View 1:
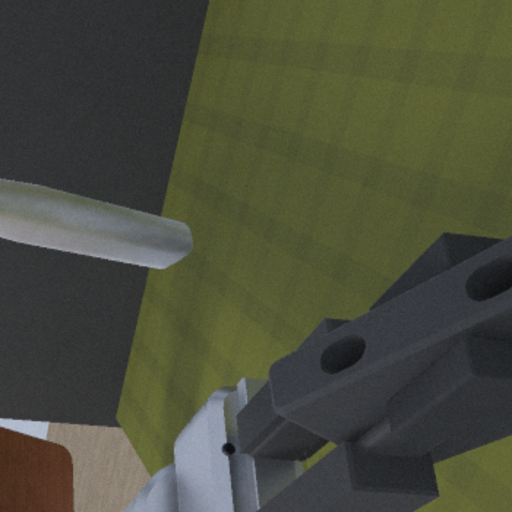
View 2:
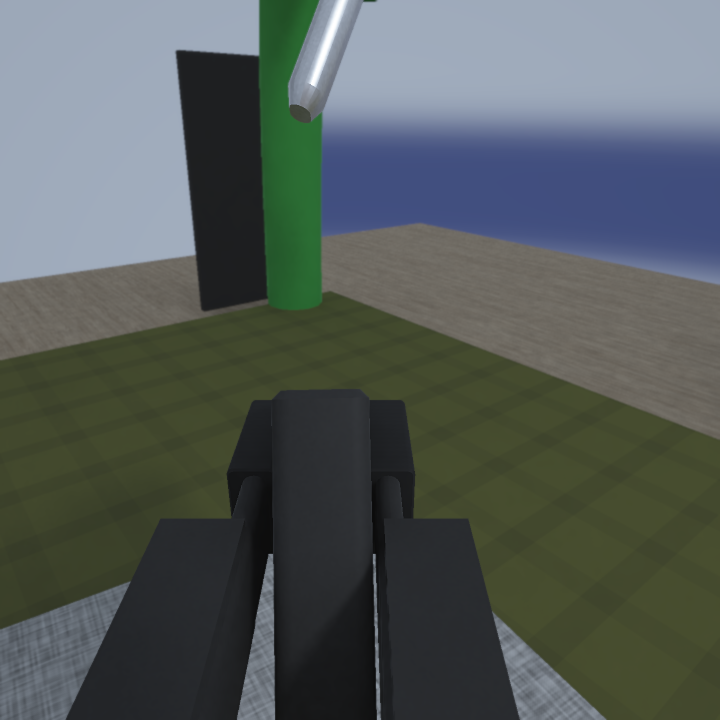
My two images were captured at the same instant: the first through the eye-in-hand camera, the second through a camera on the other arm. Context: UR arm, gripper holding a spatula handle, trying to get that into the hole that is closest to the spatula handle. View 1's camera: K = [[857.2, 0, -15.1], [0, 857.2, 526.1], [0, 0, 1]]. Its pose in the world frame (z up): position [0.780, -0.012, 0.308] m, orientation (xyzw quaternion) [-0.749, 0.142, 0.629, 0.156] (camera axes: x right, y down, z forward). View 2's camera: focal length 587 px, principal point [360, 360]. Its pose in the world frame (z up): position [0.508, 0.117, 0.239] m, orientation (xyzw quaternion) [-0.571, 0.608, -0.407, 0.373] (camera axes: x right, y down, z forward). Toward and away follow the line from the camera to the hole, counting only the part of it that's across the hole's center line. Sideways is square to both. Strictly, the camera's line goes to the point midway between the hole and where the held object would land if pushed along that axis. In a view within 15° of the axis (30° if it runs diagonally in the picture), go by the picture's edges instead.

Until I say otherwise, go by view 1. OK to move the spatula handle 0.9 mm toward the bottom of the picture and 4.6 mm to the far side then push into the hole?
Not yet. That move goes the wrong way. Tilt the spatula handle's back end 11 degrees toward the top of the picture and 17 degrees to the far side, pivoting on its leading end. Shift the spatula handle 0.9 mm toward the bottom of the picture and 4.6 mm to the near side. Then guide it straight in.
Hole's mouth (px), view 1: [342, 354]
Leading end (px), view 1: [180, 248]
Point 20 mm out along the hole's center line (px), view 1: [295, 325]
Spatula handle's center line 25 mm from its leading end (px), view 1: [107, 231]
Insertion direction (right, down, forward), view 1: [0.79, 0.24, 0.56]
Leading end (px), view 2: [300, 113]
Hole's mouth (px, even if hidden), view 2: [325, 392]
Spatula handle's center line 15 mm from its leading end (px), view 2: [323, 51]
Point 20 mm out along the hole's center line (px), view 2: [323, 297]
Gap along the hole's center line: 59.1 mm
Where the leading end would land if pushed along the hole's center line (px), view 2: [304, 392]
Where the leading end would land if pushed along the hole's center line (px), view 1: [332, 344]
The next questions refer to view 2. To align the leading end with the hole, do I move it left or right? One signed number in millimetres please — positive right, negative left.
4.3
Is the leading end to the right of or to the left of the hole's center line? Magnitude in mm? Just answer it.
4.3 mm left
